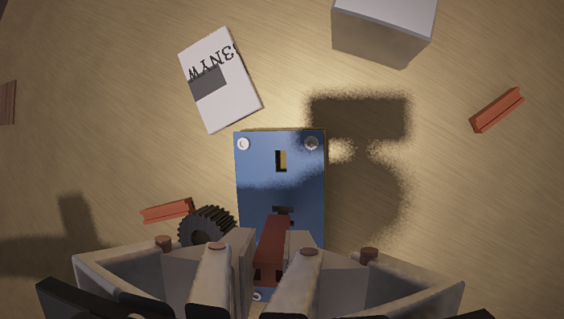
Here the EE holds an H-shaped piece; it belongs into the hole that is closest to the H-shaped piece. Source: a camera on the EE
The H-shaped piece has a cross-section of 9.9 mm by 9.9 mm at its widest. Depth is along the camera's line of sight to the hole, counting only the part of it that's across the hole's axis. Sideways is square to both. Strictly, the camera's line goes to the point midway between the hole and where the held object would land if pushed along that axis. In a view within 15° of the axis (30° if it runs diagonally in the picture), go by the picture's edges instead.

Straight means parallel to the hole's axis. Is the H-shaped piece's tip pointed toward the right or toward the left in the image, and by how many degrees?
Toward the left, 5°
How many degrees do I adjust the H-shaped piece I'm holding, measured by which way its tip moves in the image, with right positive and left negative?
5°
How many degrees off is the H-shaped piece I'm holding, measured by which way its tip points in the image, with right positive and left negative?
-5°
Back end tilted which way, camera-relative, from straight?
Toward the camera.
